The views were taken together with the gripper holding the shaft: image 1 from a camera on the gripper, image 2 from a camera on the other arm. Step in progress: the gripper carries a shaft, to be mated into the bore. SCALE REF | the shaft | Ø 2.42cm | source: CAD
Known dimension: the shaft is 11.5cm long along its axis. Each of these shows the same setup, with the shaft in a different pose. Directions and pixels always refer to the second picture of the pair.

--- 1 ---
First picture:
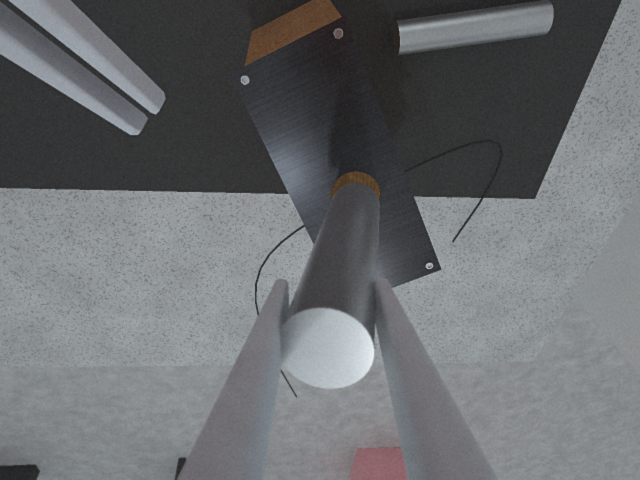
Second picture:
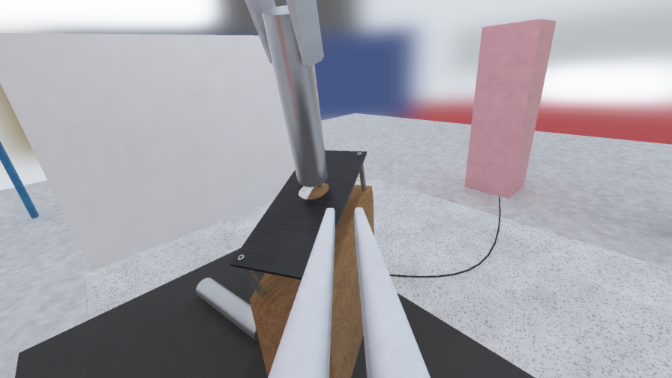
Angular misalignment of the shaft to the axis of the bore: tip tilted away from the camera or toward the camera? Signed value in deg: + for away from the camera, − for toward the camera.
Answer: 5
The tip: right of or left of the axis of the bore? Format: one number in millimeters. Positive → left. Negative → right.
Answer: -1.8
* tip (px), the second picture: (312, 176)
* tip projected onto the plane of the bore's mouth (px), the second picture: (315, 187)

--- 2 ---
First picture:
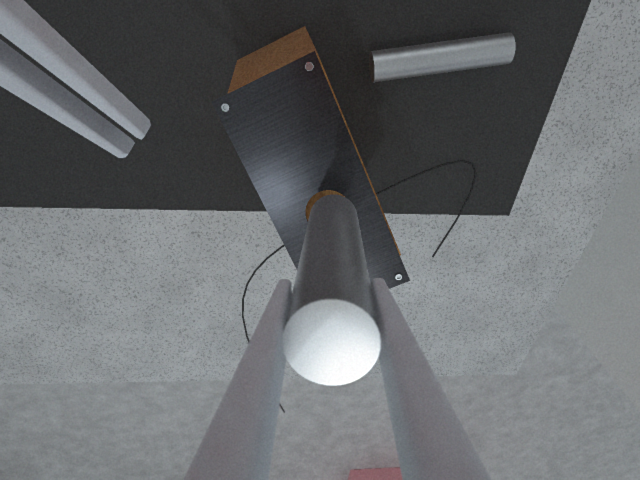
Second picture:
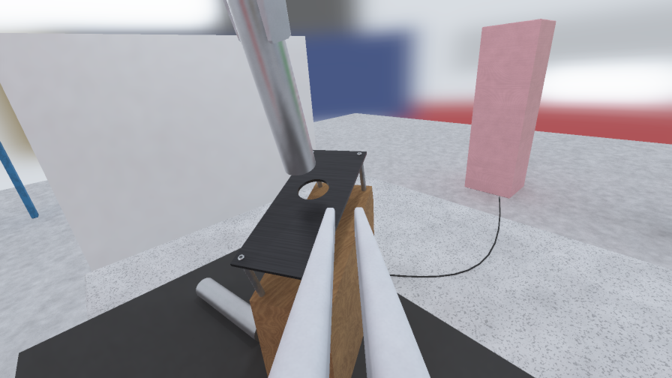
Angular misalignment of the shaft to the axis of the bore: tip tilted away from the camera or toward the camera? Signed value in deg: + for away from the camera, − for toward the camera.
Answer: 2
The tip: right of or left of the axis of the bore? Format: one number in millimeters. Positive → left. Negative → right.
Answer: 5.1
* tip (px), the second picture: (300, 165)
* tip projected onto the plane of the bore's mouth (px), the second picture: (307, 190)

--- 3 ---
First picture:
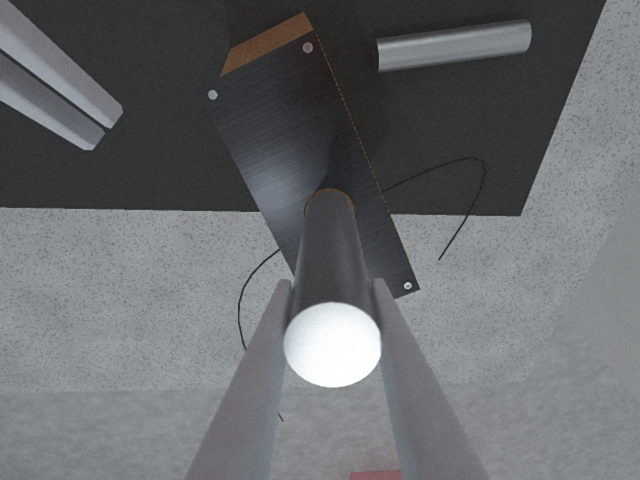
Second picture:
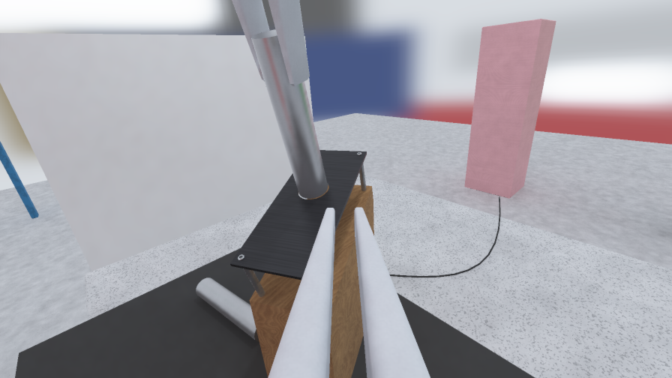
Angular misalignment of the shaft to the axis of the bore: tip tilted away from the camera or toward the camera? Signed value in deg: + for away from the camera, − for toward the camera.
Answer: 0
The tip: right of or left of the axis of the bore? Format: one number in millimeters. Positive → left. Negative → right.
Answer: 0.0
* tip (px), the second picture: (313, 188)
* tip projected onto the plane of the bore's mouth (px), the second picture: (313, 188)

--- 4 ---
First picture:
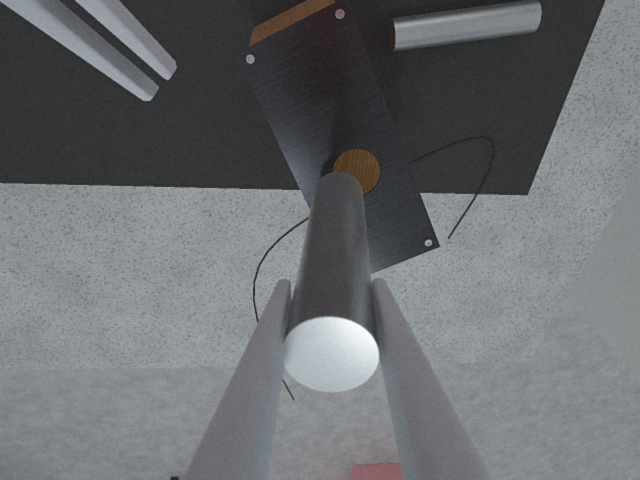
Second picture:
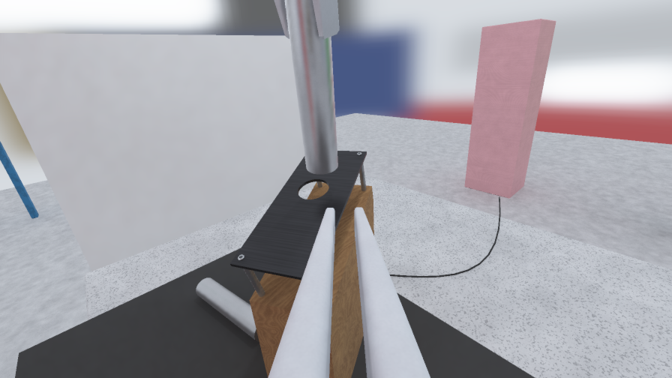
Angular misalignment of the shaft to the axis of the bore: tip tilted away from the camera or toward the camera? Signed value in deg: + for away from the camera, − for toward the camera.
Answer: -2
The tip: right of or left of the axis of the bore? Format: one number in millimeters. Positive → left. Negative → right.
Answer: -11.1
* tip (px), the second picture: (322, 165)
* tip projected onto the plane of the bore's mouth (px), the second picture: (327, 188)
